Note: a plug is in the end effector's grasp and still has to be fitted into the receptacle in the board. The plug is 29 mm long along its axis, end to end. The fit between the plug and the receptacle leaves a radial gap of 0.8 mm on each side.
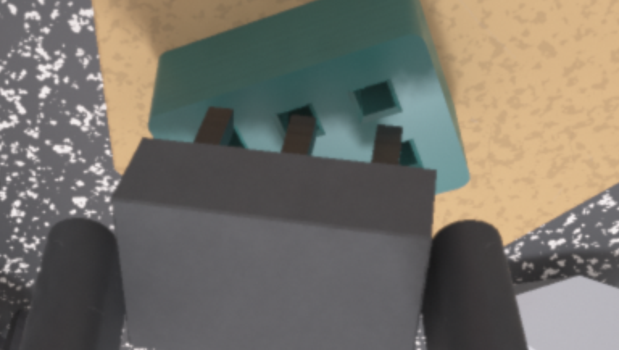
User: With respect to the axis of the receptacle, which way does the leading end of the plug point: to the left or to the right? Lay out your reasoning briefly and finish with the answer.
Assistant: Leading end at (302, 161)
20 mm back along its center line: (278, 249)
If it were straight, that would be at (305, 263)
The difference has a component of 26.3 px to the left
At about 7.73 px/mm, that's 26.3 / 7.73 = 3.4 mm
Its tail end leans asin(3.4 / 20) = 10° that way, so its leading end points to the right
So: Right
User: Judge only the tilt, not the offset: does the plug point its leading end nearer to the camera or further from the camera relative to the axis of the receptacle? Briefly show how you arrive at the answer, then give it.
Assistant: If it were straight, the plug would be seen about 42° from end-on
It's seen about 36° from end-on
Its tail end leans 42 - 36 = 6° nearer to the camera, so its leading end points further from the camera
So: Further
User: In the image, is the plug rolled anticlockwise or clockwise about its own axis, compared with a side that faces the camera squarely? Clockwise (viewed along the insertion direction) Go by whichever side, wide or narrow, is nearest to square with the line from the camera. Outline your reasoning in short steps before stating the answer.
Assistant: Across its leading end, its midline runs from (210, 151) to (398, 172)
Square to the camera, that would run from (211, 136) to (394, 186)
So it's rolled about 11° anticlockwise
So: Anticlockwise
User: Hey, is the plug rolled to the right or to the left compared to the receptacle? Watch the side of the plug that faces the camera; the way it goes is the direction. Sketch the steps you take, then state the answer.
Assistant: Across its leading end, its midline runs from (210, 151) to (398, 172)
Matched to the receptacle, that would run from (217, 179) to (394, 142)
So it's rolled about 21° to the right
So: Right
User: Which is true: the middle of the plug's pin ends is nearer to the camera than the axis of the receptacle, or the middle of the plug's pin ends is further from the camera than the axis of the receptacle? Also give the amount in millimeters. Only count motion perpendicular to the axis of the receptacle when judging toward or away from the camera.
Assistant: Nearer, 4.5 mm
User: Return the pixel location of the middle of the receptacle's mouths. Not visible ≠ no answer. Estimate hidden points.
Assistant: (311, 153)
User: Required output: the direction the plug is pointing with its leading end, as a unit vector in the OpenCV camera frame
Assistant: [0.21, -0.60, 0.77]
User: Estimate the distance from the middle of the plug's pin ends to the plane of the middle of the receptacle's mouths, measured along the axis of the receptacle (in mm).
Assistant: 6.9 mm
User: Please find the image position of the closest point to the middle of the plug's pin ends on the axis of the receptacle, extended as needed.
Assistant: (313, 183)
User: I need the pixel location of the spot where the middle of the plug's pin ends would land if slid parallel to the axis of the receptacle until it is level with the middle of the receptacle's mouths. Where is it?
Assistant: (301, 130)
